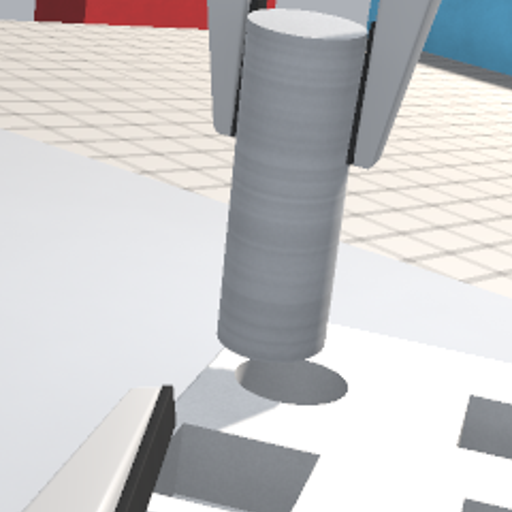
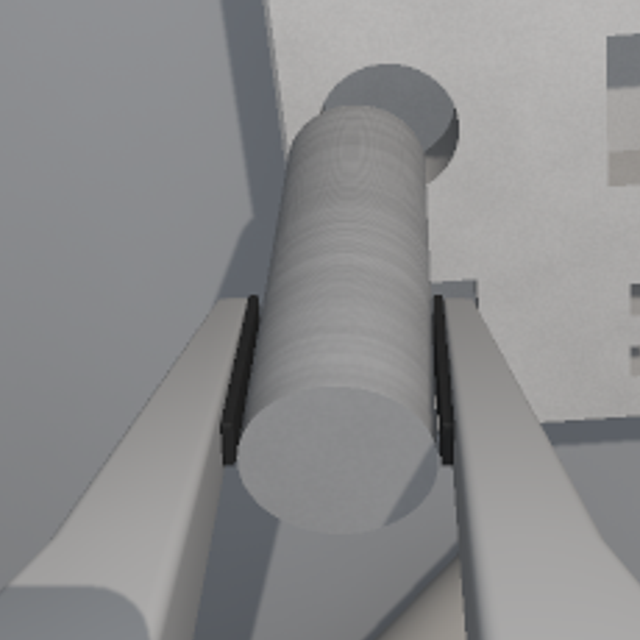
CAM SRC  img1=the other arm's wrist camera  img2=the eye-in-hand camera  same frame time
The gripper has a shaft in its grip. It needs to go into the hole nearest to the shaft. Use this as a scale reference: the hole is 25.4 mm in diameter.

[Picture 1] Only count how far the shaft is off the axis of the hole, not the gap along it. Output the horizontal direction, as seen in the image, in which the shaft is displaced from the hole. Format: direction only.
left

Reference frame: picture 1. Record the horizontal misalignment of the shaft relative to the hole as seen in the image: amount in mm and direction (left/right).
5.9 mm left

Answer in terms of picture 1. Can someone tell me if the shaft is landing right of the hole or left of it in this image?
It's landing left of it.

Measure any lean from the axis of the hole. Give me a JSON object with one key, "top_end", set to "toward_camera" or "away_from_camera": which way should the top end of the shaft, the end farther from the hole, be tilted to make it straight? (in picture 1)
{"top_end": "away_from_camera"}

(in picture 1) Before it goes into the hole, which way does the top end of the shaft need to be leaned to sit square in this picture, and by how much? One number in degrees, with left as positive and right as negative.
-2°

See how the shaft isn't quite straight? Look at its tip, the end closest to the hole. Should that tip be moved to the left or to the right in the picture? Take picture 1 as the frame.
Left

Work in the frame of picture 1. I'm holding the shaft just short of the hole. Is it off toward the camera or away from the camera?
It's off toward the camera.
